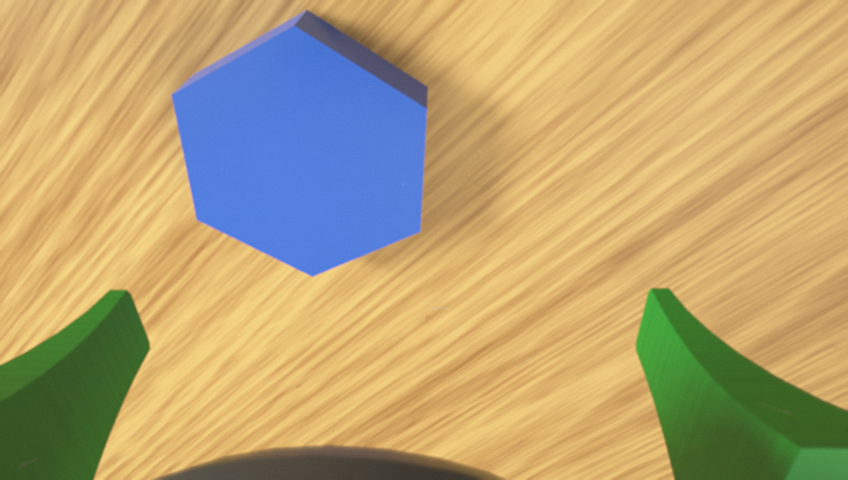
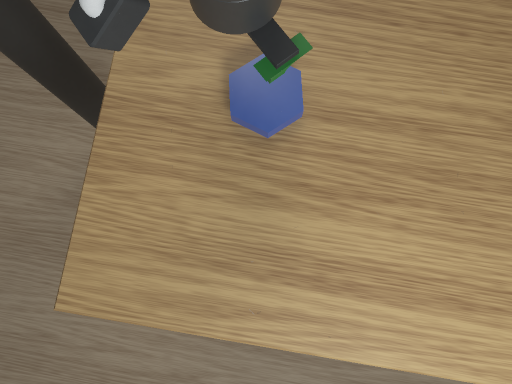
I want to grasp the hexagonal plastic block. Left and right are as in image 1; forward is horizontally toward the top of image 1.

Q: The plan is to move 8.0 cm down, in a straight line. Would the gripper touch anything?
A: Yes

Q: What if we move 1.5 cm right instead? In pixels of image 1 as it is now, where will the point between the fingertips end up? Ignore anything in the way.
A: (468, 319)
